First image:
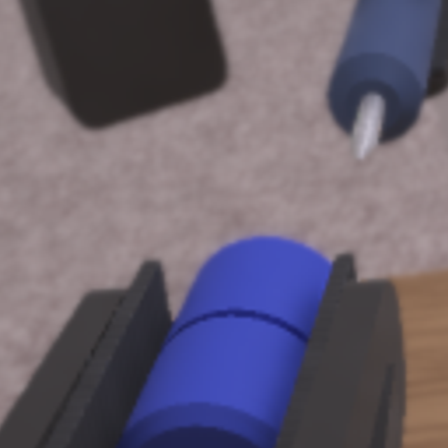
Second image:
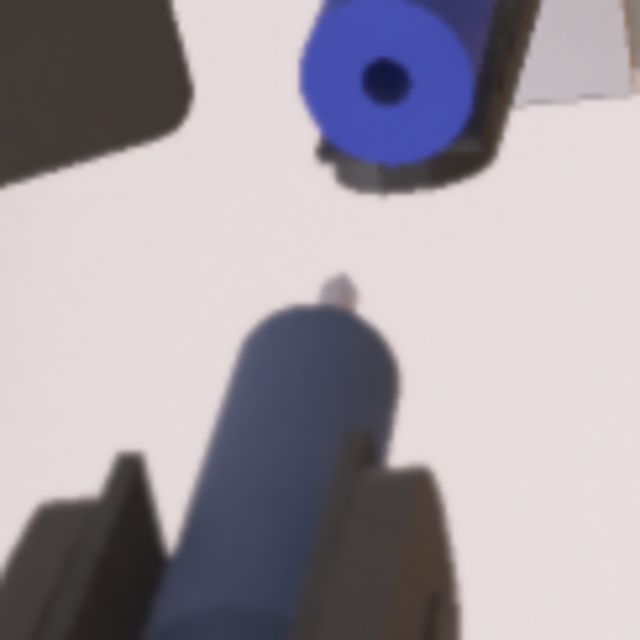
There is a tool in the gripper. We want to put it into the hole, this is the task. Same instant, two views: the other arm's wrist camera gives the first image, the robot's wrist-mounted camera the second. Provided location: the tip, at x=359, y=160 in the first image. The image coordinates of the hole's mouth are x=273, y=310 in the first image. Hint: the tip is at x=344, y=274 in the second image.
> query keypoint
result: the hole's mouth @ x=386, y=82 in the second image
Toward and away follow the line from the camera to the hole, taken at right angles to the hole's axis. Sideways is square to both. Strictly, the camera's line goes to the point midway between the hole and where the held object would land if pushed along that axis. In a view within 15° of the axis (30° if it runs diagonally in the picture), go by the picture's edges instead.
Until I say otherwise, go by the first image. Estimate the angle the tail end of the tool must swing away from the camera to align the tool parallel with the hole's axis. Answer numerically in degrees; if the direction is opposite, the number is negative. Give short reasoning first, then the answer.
Tip at x=359, y=160
30 mm back along its center line: x=385, y=55
If it were straight, that would be at x=396, y=44
The difference has a component of 14.2 px away from the camera
At about 9.12 px/mm, that's 14.2 / 9.12 = 1.6 mm
Its tail end leans asin(1.6 / 30) = 3° that way, so its tip points towards the camera
Answer: -3

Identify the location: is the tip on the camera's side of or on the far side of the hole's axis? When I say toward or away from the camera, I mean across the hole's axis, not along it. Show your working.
The first image: tip at x=359, y=160, hole at x=273, y=310
The second image: tip at x=344, y=274, hole at x=386, y=82
Let g be the gap along the axis, d the offset away from the first image's camera, and s the offset to the right in the first image
s ≈ 2.6 mm
In the first image it looks 14.8 mm out along the axis: 0.5 g - 0.86 d + 0.02 s = 14.8
In the second image it looks 1.1 mm across the axis (right is positive): 0.64 d + 0.77 s = 1.1
Solving: g = 27.1 mm, d = -1.4 mm
Answer: camera's side

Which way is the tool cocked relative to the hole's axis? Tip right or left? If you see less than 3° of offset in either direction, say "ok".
ok
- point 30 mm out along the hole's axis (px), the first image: x=331, y=150
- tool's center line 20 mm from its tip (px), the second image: x=311, y=405
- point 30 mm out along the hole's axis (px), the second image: x=332, y=250
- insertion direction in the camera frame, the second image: [-0.06, -0.50, 0.87]
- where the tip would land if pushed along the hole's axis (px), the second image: x=390, y=121
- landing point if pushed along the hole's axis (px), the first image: x=311, y=307

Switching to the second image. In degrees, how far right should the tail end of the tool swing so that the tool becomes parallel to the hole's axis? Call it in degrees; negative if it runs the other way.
-1

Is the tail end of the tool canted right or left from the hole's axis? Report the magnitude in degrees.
1° right
